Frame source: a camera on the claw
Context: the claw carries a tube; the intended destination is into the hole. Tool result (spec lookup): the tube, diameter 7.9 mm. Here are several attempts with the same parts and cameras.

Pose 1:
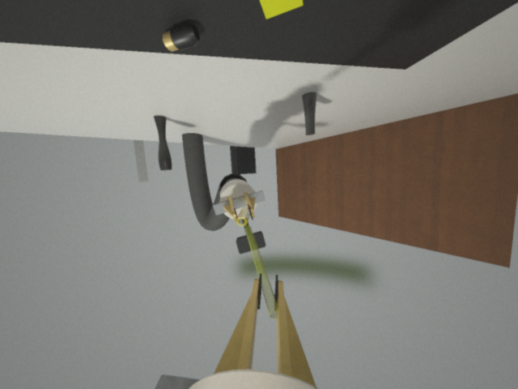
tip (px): [248, 227]
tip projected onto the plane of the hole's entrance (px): [249, 222]
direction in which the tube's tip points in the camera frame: [-0.21, -0.31, 0.93]
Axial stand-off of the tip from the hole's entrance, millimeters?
Unclear from this far: probably 2 to 28 mm. A closer look would help.

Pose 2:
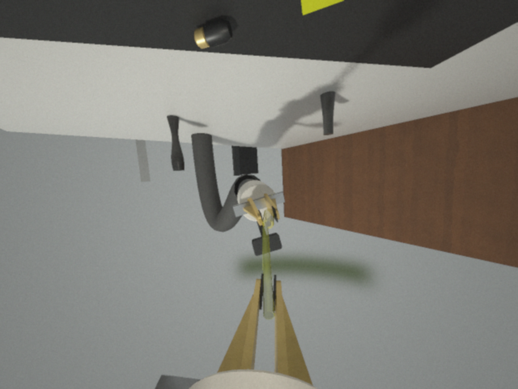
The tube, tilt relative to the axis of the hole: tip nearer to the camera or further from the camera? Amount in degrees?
further, 1 degree
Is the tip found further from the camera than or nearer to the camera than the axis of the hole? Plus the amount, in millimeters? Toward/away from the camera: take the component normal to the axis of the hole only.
further, 3.3 mm
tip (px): [265, 228]
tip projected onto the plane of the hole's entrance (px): [265, 225]
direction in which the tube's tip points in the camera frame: [0.01, -0.30, 0.95]
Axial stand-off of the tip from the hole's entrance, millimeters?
Unclear from this far: probably 0 to 20 mm. A closer look would help.

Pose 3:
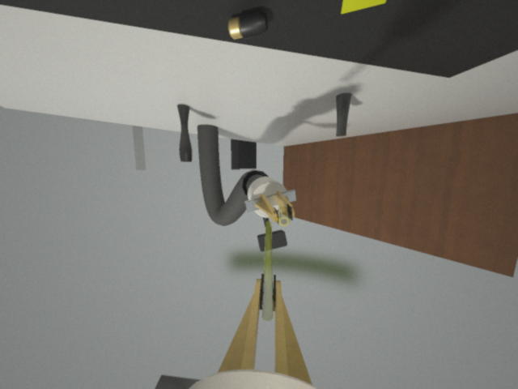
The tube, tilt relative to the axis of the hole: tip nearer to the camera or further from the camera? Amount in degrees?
nearer, 3 degrees
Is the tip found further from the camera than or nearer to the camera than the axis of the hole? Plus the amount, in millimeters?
nearer, 4.0 mm
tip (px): [268, 223]
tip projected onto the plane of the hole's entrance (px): [268, 219]
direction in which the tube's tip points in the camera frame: [0.06, -0.38, 0.92]
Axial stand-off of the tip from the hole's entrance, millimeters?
Unclear from this far: probably 0 to 25 mm. A closer look would help.

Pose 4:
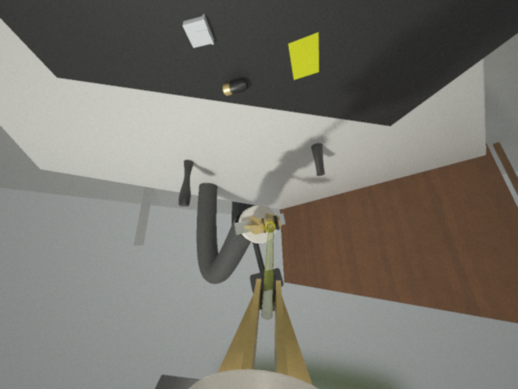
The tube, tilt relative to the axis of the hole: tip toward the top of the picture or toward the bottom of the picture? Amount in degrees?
up, 24 degrees
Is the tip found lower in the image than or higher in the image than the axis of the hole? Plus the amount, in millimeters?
0.0 mm
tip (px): [271, 227]
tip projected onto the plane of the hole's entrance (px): [271, 227]
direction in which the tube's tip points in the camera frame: [0.09, -0.31, 0.95]
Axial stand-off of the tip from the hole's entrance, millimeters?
Unclear when looking along the axis: probably 0 to 23 mm. A side view would help.

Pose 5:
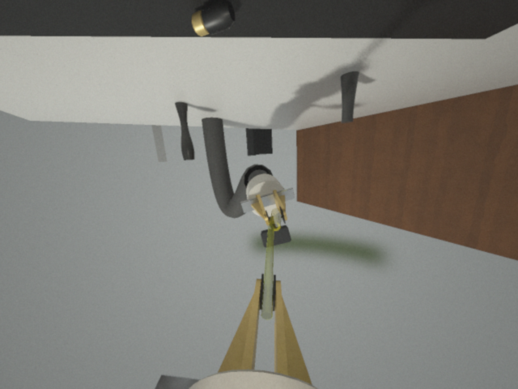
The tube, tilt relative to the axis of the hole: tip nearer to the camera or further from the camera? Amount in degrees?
further, 7 degrees
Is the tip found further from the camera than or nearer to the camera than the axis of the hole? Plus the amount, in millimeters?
further, 1.7 mm
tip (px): [271, 227]
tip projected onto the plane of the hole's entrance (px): [271, 226]
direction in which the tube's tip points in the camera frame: [0.09, -0.31, 0.95]
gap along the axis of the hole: 2.2 mm

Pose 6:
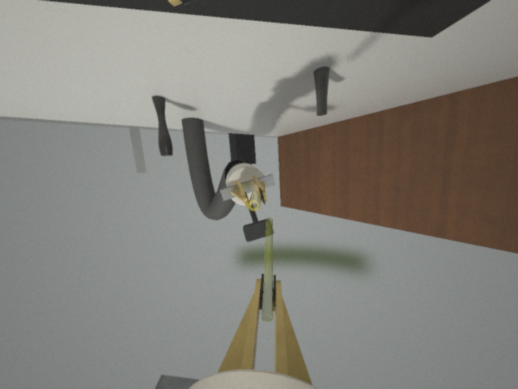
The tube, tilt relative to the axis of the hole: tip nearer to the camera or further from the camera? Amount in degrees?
nearer, 4 degrees
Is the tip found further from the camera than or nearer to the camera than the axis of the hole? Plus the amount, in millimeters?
further, 15.4 mm
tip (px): [269, 219]
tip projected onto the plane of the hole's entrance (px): [269, 218]
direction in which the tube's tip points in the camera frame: [0.07, -0.43, 0.90]
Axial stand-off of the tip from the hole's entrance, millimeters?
Unclear from this far: probably 0 to 16 mm. A closer look would help.
